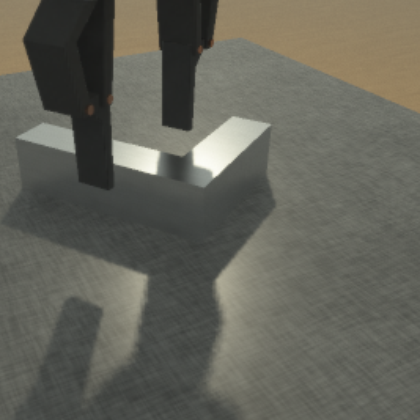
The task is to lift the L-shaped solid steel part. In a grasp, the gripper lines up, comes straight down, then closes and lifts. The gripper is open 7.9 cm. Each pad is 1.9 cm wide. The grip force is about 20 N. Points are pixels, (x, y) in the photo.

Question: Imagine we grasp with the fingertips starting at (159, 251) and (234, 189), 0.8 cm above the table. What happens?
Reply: A finger hits the L-shaped solid steel part on the way in.
